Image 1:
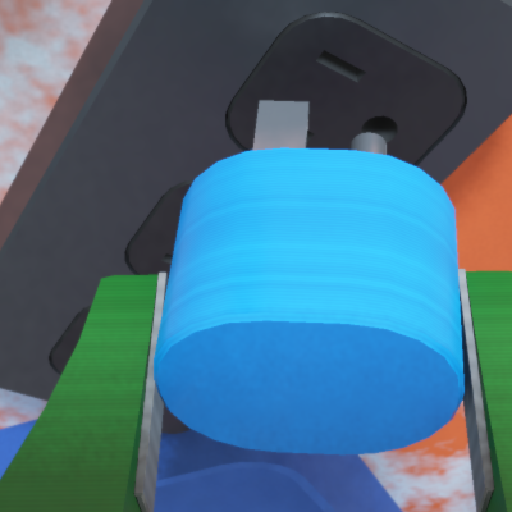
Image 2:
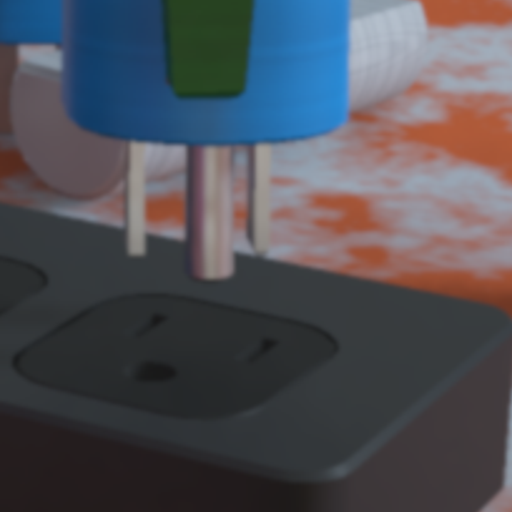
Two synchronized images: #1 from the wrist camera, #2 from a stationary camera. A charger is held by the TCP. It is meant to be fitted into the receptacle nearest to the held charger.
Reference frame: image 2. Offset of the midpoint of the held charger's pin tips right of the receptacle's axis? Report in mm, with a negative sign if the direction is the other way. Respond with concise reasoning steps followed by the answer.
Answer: Tip at x=201, y=262, receptacle at x=177, y=353
Gap along the axis ≈ 8.4 mm
Pushed straight in, it lands at x=198, y=340
Its miss has a component of 19.9 px right
Scale that way ≈ 9.94 px/mm
Offset = 19.9 / 9.94 = 2.0 mm
Answer: 2.0

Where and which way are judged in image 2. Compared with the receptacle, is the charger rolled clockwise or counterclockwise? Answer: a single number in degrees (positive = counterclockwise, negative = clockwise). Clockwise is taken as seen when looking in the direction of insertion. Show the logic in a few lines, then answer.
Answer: Across its tip, its midline runs from x=131, y=263 to x=271, y=260
Matched to the receptacle, that would run from x=139, y=253 to x=265, y=270
So it's rolled about 33° counterclockwise
Answer: 33

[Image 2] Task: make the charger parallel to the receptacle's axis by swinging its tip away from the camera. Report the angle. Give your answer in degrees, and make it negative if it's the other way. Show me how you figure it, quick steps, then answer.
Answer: If it were straight, the charger would be seen about 70° from end-on
It's seen about 75° from end-on
Its back end leans 75 - 70 = 5° farther from the camera, so its tip points closer to the camera
Answer: 5

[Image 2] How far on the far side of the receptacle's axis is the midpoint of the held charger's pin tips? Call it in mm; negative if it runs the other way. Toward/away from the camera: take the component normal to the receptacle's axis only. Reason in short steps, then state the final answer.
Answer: Image 2: tip at x=201, y=262, receptacle at x=177, y=353
Image 1: tip at x=324, y=141, receptacle at x=345, y=113
Let g be the gap along the axis, d the offset away from image 2's camera, and s the offset to the right in image 2
s ≈ 2.0 mm
In image 2 it looks 9.2 mm out along the axis: 0.93 g + 0.37 d = 9.2
In image 1 it looks -3.2 mm across the axis (right is positive): -0.98 d + 0.22 s = -3.2
Solving: g = 8.4 mm, d = 3.7 mm
Answer: 3.7
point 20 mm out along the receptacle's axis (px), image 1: x=355, y=216
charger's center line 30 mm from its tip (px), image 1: x=312, y=324
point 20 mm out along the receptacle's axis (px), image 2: x=185, y=162
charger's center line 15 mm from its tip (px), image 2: x=203, y=115
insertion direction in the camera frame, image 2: [-0.05, 0.96, 0.29]
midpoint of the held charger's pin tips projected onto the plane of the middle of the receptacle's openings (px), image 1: x=321, y=100

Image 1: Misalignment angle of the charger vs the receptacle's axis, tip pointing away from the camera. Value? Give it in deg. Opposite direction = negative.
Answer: -1

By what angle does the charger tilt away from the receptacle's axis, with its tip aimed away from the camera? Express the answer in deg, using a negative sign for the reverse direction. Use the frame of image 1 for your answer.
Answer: -1
